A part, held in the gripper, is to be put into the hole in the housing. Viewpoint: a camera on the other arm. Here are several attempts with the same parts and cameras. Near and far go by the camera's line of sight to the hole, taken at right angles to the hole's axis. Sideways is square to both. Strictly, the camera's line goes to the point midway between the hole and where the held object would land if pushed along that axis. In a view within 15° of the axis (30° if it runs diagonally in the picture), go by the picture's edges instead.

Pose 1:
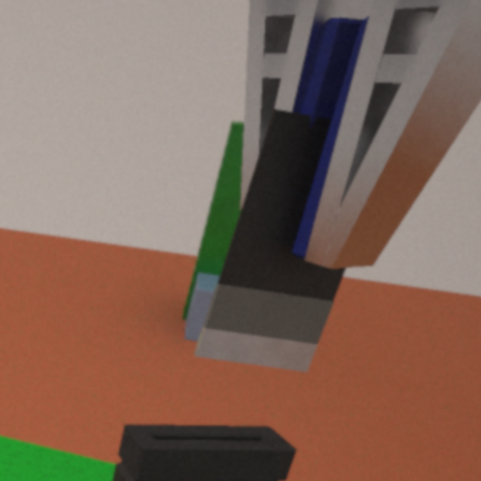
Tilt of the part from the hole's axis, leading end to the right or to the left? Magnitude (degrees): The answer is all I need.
Left, 3°
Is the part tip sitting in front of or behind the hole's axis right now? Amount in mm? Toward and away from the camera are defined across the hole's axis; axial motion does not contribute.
Behind, 1 mm
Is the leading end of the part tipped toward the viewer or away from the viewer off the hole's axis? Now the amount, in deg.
Toward, 7°
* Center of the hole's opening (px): (208, 437)

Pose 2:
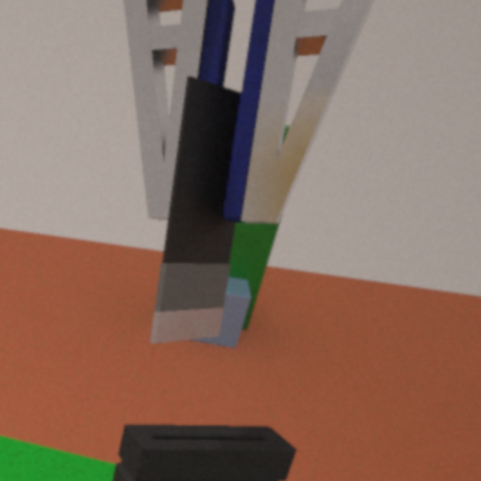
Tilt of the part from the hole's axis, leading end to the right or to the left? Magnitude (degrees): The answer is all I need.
Right, 6°
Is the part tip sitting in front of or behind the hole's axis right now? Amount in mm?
In front, 4 mm
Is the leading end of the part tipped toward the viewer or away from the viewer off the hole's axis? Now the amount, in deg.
Toward, 11°
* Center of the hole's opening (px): (208, 437)
